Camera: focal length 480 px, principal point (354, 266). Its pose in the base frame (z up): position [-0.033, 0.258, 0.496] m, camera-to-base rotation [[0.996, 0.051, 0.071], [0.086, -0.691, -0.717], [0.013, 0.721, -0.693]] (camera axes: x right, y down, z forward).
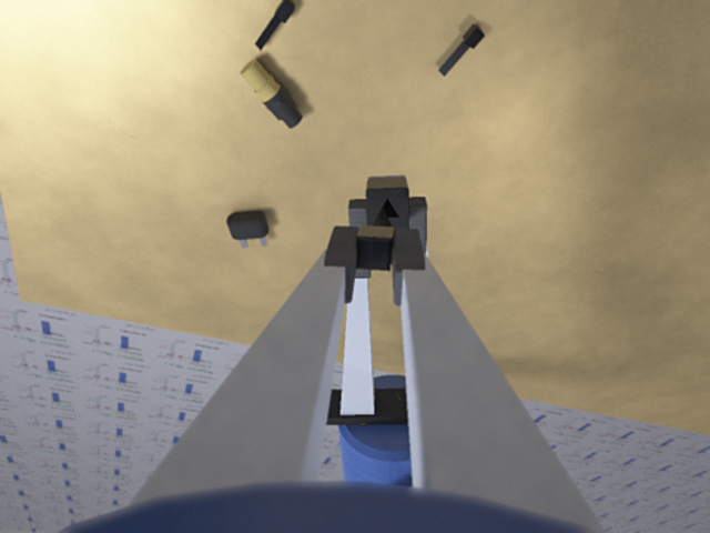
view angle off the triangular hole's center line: 15 degrees
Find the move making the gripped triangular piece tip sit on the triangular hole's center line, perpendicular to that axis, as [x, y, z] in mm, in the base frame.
[2.2, 0.4, 0.1]
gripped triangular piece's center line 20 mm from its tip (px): (378, 233)
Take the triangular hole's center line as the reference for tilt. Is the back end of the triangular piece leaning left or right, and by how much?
Left, 4°
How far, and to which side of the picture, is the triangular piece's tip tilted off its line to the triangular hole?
4° to the right
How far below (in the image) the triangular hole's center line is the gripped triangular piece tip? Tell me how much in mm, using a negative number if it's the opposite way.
0.1
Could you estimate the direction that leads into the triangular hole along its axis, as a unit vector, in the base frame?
[0.10, -0.41, -0.91]
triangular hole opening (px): (387, 211)
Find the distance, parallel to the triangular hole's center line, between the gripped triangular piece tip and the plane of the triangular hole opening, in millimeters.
Hard to tell from nearly end-on: probably 0 to 18 mm. A look from the side would help.
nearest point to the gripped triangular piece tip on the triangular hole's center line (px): (388, 218)
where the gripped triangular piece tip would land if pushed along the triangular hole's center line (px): (382, 211)
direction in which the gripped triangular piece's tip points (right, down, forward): [0.11, -0.33, 0.94]
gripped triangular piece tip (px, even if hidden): (382, 219)
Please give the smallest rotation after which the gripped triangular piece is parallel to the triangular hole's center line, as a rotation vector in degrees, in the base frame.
[2, 3, -1]
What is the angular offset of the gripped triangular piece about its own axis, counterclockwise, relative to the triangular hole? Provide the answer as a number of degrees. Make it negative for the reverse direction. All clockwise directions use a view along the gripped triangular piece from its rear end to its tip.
-4
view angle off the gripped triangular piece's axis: 14 degrees
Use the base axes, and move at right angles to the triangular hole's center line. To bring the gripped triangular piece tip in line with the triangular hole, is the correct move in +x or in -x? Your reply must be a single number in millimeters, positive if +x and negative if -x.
2.2
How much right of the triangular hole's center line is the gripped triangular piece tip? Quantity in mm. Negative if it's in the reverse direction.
-2.2
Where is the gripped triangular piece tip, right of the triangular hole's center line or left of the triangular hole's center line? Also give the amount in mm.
2.2 mm left
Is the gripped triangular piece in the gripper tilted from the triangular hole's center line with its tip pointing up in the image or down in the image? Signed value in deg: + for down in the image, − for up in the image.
2
